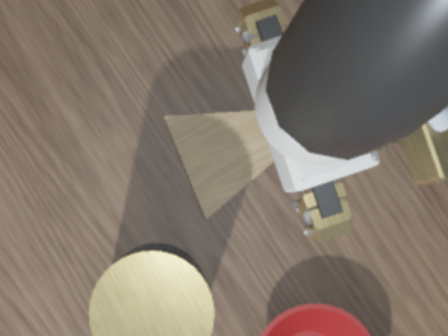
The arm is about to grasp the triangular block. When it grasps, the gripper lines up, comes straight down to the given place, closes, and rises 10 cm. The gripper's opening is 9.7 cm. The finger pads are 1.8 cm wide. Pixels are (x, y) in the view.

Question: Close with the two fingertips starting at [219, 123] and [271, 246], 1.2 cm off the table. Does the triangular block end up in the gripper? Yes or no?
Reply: No
